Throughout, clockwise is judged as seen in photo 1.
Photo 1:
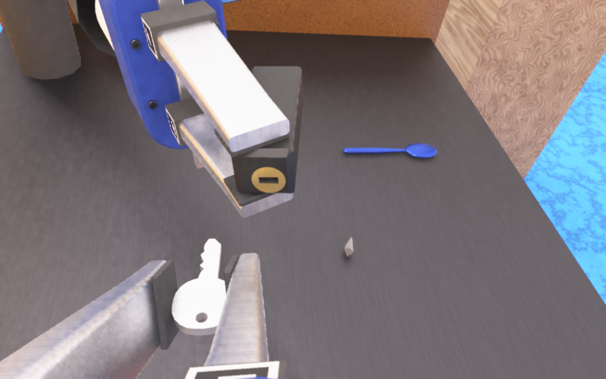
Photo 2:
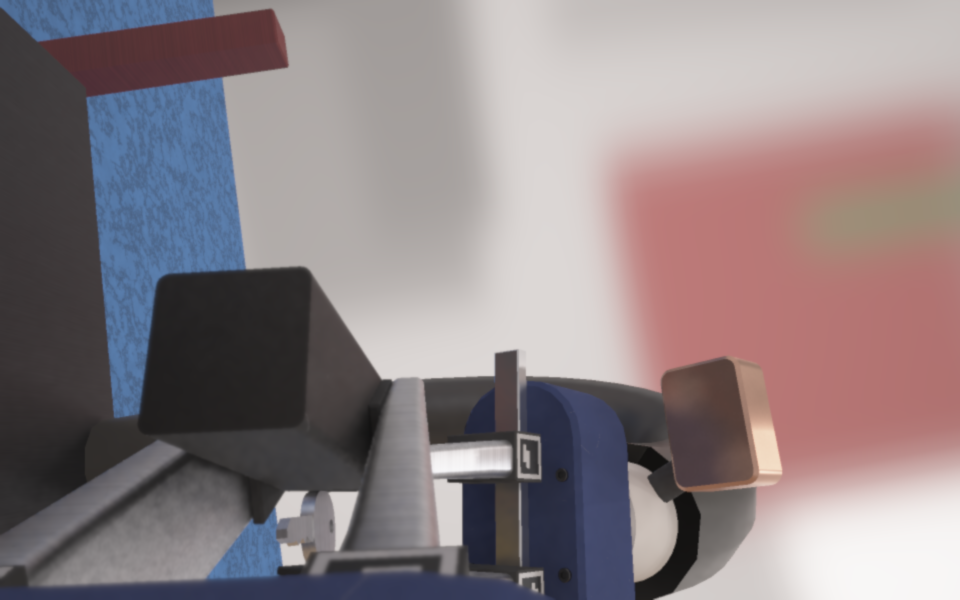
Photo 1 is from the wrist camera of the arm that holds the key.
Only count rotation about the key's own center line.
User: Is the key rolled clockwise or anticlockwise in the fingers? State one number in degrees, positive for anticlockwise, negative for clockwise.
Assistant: -6.1
